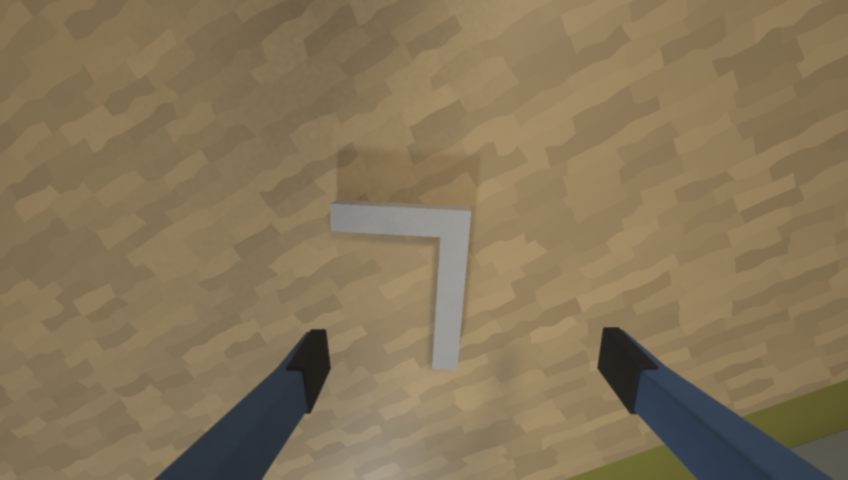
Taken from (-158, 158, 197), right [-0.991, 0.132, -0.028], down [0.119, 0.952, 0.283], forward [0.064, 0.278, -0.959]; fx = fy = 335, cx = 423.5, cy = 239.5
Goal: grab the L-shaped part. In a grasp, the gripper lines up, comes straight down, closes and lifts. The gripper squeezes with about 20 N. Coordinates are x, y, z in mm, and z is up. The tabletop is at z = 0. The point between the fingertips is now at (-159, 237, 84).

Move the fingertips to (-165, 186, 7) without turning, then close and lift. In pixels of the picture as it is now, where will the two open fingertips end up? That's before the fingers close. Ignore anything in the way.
(359, 192) and (545, 188)

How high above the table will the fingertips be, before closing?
7 mm

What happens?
A finger hits the L-shaped part on the way in.
